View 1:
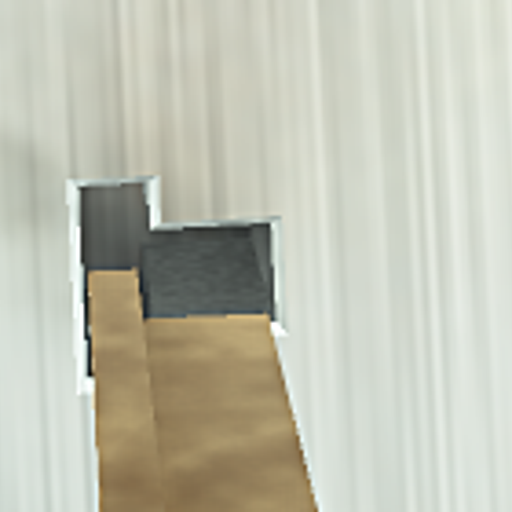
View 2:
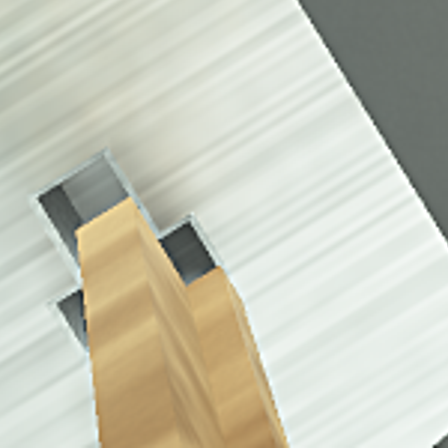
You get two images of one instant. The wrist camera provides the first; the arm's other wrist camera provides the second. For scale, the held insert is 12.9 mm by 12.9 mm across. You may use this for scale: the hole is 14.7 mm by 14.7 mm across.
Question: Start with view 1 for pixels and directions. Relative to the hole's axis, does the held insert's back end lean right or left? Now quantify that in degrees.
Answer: 1° left
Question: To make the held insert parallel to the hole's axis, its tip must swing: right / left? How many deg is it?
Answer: 1° left
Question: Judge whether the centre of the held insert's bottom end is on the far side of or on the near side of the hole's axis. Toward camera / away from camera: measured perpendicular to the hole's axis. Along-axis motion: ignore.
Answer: far side
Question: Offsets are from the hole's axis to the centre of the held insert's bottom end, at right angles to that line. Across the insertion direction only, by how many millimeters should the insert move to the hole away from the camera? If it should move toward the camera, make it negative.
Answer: -2.0 mm
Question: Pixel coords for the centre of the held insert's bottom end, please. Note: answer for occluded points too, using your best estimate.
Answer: (180, 354)
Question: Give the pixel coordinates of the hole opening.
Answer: (178, 281)
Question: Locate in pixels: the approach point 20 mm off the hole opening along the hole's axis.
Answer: (203, 400)
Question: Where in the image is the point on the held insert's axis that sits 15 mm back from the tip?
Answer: (195, 452)
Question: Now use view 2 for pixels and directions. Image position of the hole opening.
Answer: (112, 247)
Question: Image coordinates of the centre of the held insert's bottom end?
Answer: (141, 273)
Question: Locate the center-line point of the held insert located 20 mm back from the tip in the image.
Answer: (161, 377)
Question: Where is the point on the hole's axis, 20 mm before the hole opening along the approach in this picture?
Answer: (125, 337)
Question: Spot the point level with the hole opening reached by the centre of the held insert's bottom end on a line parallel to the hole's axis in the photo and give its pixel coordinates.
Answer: (135, 241)
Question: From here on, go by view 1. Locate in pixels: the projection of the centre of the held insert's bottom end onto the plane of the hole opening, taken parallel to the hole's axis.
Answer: (171, 309)
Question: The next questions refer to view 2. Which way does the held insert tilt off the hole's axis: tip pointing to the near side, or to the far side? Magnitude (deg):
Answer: 1° to the near side
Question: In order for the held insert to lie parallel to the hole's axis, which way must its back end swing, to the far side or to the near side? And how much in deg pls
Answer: 1° to the near side
